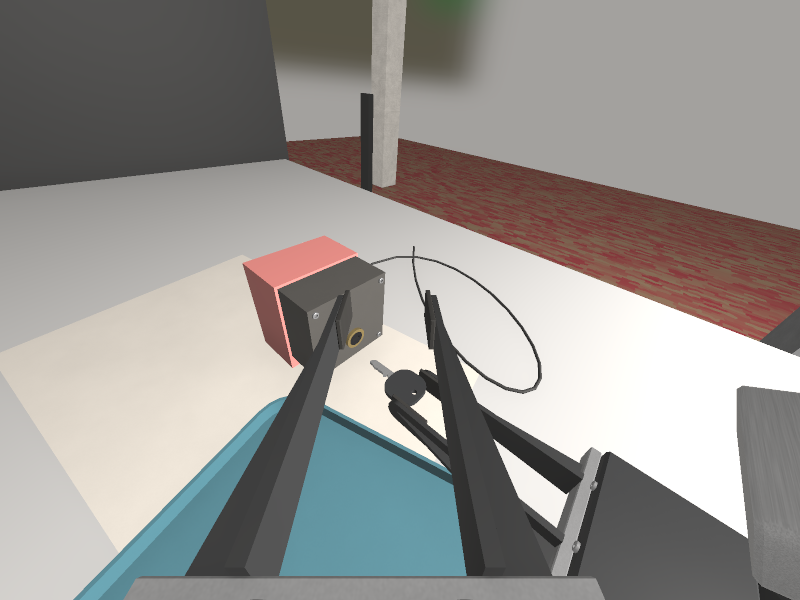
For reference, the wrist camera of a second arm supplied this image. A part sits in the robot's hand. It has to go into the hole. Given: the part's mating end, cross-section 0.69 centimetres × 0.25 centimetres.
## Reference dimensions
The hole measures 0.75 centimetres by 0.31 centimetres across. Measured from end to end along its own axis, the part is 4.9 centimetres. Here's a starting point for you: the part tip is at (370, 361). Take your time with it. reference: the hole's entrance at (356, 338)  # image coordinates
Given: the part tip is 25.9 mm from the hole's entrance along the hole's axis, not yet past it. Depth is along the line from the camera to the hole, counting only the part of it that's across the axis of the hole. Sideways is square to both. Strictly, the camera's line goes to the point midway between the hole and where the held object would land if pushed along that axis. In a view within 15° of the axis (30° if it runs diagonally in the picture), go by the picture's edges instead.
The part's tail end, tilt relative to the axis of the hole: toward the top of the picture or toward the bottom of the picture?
up
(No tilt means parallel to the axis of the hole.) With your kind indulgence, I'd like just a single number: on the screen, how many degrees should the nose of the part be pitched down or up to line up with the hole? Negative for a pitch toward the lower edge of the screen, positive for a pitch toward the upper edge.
+2°
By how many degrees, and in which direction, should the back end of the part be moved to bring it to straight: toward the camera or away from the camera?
3°, away from the camera
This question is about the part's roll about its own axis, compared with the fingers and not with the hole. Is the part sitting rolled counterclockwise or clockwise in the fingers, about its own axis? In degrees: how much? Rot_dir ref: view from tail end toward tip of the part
Can't tell exactly from this view: somewhere between 43° clockwise and 8° counterclockwise. I'd look again from closer, or from another side.
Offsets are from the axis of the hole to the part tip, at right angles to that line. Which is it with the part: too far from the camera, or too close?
Too close to the camera, 3.2 mm.
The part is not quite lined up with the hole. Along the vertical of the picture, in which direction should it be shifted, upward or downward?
Upward
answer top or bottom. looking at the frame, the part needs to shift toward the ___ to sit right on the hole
top
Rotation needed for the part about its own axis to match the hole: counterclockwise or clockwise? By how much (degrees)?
Hard to tell from this view: probably between 42° clockwise and 9° counterclockwise. I'd look again from closer, or from another side.
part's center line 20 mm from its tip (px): (389, 375)
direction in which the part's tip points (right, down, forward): [-0.75, -0.40, 0.53]
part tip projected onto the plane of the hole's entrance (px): (348, 344)
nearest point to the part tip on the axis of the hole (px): (378, 355)
